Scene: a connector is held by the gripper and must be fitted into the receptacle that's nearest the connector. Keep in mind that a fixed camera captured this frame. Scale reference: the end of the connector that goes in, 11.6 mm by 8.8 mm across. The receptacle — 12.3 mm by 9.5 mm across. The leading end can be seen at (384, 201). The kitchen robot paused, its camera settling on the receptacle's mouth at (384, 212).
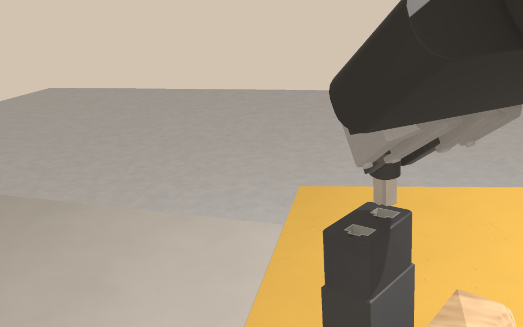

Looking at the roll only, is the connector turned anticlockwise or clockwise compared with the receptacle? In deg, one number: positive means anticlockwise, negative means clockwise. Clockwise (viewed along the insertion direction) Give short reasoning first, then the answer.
Across its leading end, its midline runs from (377, 203) to (391, 200)
Matched to the receptacle, that would run from (380, 204) to (388, 199)
So it's rolled about 27° clockwise
Final answer: -27

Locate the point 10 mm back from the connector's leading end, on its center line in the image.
(384, 184)

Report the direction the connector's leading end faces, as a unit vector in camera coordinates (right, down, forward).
[0.07, 0.95, 0.30]

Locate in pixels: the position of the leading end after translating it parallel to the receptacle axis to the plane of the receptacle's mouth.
(385, 214)
